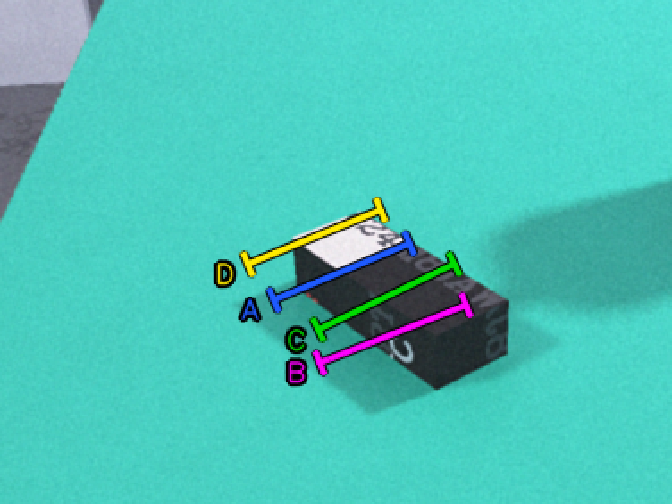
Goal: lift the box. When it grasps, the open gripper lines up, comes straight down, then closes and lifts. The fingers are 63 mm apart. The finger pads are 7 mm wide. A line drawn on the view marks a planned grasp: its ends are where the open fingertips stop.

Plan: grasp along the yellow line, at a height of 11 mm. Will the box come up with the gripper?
No.
